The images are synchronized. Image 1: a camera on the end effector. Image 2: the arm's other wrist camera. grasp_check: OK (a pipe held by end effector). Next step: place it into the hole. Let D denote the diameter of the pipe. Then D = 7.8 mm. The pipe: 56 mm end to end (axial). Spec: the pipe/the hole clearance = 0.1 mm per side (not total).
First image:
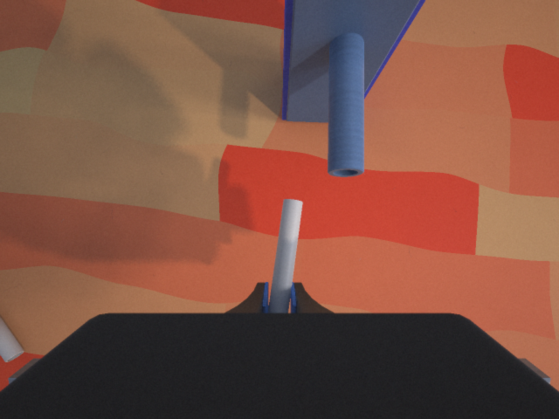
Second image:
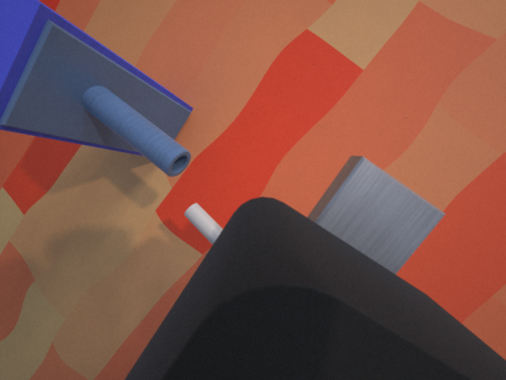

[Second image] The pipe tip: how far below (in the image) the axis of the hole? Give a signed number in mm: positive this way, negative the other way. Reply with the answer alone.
+11.4
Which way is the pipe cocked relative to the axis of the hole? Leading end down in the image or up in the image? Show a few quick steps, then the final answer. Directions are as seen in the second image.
Leading end at [191, 209]
10 mm back along its center line: [206, 224]
If it were straight, that would be at [207, 222]
The difference has a component of 2.4 px down in the image
At about 2.31 px/mm, that's 2.4 / 2.31 = 1.0 mm
Its tail end leans asin(1.0 / 10) = 6° that way, so its leading end points up in the image
So: Up
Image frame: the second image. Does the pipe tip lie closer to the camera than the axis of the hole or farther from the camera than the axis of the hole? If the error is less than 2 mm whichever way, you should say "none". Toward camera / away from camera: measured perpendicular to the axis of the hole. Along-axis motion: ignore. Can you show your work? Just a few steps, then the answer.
The second image: leading end at [191, 209], hole at [179, 164]
The first image: leading end at [293, 201], hole at [345, 173]
Let g be the gap along the axis, d the offset away from the second image's camera, and s the offset downward in the second image
s ≈ 11.4 mm
In the second image it looks 16.1 mm out along the axis: 0.88 g + 0.47 d - 0.03 s = 16.1
In the first image it looks -20.2 mm across the axis (right is positive): -0.56 d - 0.83 s = -20.2
Solving: g = 8.4 mm, d = 19.2 mm
So: Farther
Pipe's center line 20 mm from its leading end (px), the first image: [286, 251]
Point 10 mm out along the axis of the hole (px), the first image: [345, 201]
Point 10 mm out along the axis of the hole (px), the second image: [199, 179]
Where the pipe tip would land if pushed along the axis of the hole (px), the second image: [177, 198]
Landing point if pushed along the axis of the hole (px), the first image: [293, 180]
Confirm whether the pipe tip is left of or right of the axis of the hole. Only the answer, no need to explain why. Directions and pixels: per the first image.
Left
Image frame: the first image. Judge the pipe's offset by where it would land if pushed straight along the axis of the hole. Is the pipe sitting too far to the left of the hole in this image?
Yes
